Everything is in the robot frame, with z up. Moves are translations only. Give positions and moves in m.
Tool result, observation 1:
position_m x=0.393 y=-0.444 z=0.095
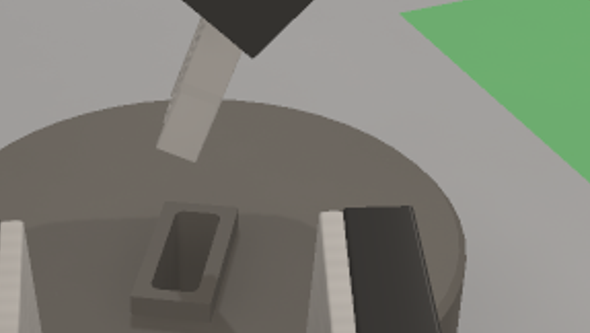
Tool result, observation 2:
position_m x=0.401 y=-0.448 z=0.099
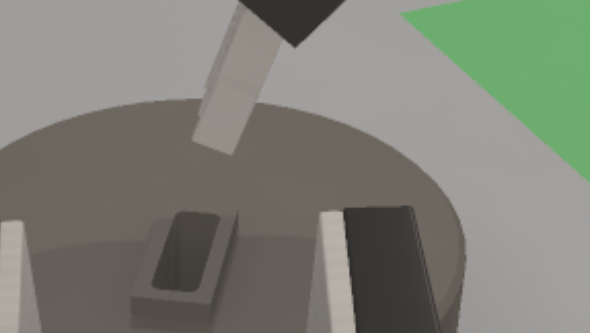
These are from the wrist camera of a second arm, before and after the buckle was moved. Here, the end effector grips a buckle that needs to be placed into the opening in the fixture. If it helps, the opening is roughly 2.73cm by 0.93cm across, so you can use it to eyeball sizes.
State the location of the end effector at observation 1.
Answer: x=0.393 y=-0.444 z=0.095
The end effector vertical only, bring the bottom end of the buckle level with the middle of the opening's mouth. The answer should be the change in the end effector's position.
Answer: x=0.000 y=0.000 z=-0.030
